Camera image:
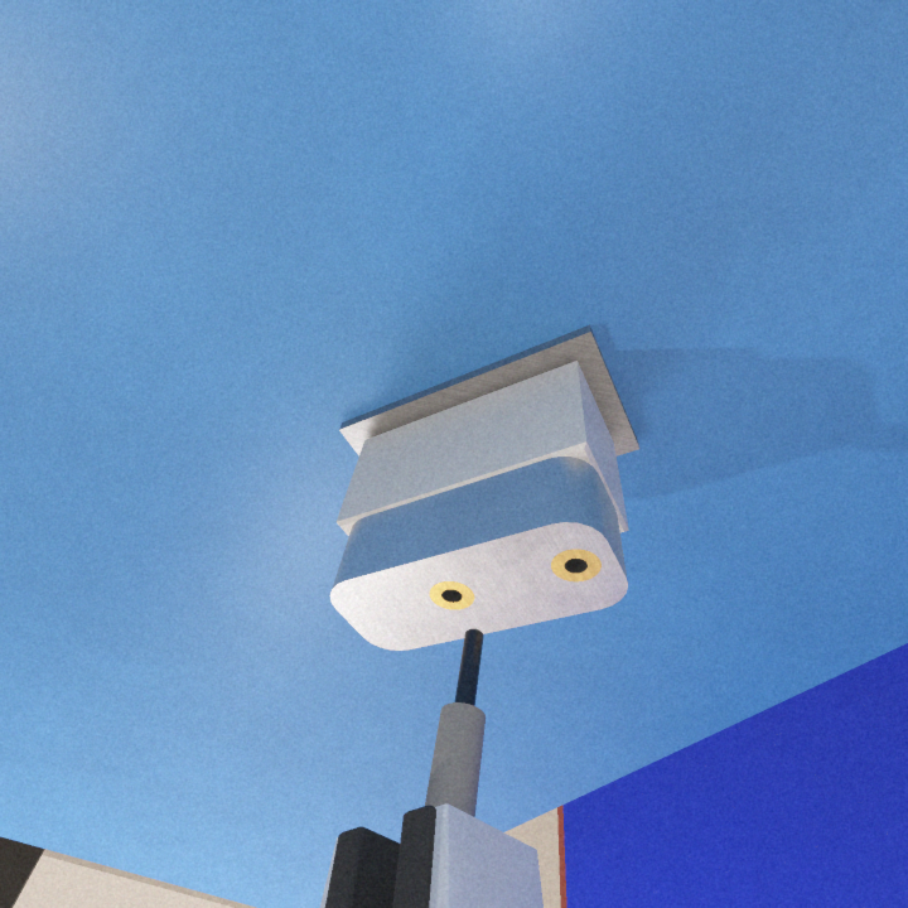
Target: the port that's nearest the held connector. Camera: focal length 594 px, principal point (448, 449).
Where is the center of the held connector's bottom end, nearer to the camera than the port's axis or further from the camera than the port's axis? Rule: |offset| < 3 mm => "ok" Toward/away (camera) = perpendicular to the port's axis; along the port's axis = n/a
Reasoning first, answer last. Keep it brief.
Tip at (474, 632), port at (451, 595)
Gap along the axis ≈ 10.0 mm
Pushed straight in, it lands at (478, 594)
Its miss has a component of 4.8 px nearer to the camera
Scale that way ≈ 2.73 px/mm
Offset = 4.8 / 2.73 = 1.8 mm
Final answer: ok

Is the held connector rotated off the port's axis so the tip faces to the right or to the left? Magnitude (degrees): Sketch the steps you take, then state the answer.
Tip at (474, 632)
30 mm back along its center line: (453, 780)
If it were straight, that would be at (462, 781)
The difference has a component of 8.1 px to the left
At about 5.75 px/mm, that's 8.1 / 5.75 = 1.4 mm
Its back end leans asin(1.4 / 30) = 3° that way, so its tip points to the right
Final answer: right, 3°

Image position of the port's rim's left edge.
(441, 594)

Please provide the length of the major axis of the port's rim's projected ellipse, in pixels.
21 px

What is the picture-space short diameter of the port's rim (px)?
13 px

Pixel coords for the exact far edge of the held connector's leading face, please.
(474, 635)

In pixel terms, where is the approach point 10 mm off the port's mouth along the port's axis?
(447, 633)

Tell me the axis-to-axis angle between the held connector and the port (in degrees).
3°
